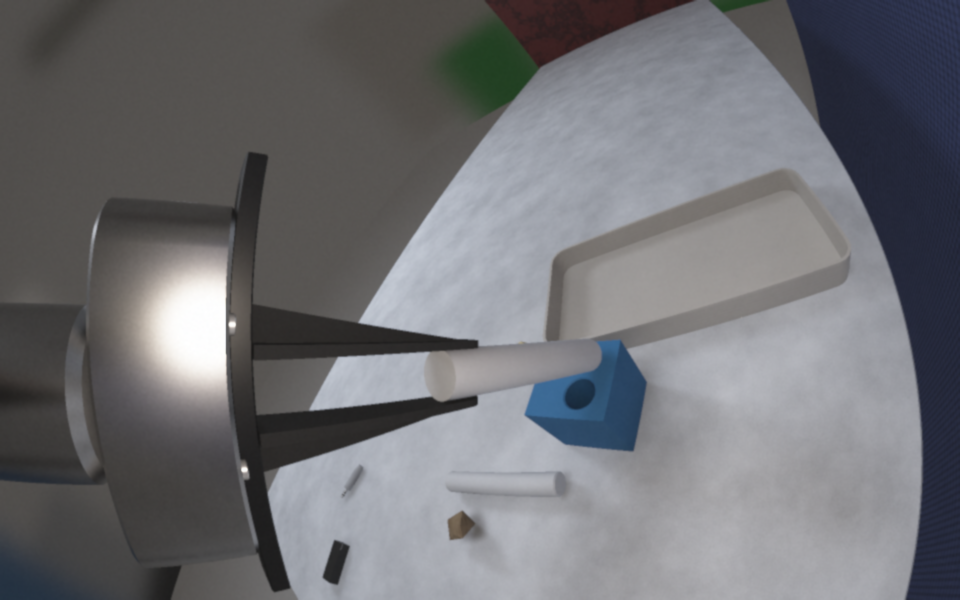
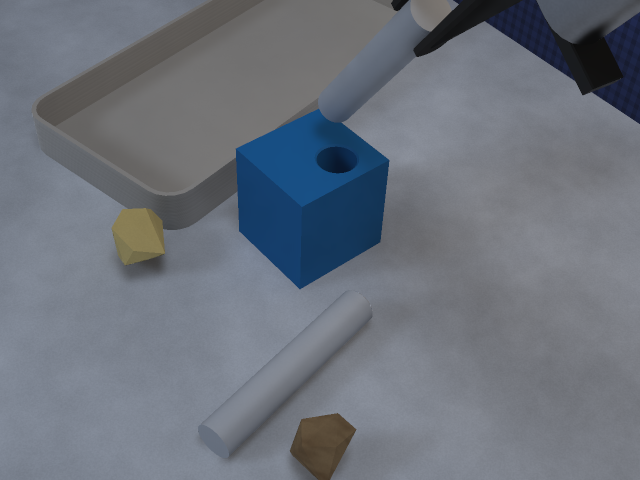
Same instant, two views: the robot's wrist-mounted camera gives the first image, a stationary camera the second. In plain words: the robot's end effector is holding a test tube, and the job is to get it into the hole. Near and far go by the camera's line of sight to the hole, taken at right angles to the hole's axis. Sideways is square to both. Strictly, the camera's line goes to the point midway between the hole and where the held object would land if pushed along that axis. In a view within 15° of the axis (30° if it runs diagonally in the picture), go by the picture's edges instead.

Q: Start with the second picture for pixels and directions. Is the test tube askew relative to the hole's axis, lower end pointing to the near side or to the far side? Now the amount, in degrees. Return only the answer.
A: Far side, 28°
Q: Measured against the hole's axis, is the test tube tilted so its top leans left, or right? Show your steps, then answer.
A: Lower end at x=334, y=105
50 mm back along its center line: x=378, y=62
If it were straight, that would be at x=339, y=13
The difference has a component of 41.2 px right
At about 2.34 px/mm, that's 41.2 / 2.34 = 17.6 mm
Its top leans asin(17.6 / 50) = 21° that way, so its lower end points left
=> Right
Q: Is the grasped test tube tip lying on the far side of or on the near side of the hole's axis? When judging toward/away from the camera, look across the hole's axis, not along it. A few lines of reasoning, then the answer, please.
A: The second picture: lower end at x=334, y=105, hole at x=336, y=158
The first picture: lower end at x=588, y=354, hole at x=579, y=393
Let g be the gap along the axis, d the offset away from the second picture's camera, and s the offset to the right in the second picture
s ≈ -2.4 mm
In the second picture it looks 24.6 mm out along the axis: 0.76 g + 0.65 d = 24.6
In the first picture it looks -17.8 mm across the axis (down is positive): -1.0 d + 0.08 s = -17.8
Solving: g = 17.3 mm, d = 17.6 mm
=> Far side
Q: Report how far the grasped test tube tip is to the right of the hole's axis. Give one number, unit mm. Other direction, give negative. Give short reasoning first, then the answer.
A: Lower end at x=334, y=105, hole at x=336, y=158
Gap along the axis ≈ 17.3 mm
Pushed straight in, it lands at x=333, y=134
Its miss has a component of 5.0 px left
Scale that way ≈ 2.09 px/mm
Offset = 5.0 / 2.09 = 2.4 mm
=> -2.4
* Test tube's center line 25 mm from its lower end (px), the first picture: x=562, y=358
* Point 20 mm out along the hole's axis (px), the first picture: x=563, y=377
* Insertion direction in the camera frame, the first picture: [0.61, 0.58, 0.54]
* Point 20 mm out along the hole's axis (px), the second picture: x=338, y=125
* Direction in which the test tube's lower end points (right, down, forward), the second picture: [-0.36, 0.24, 0.90]
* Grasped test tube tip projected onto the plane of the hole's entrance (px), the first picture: x=600, y=370
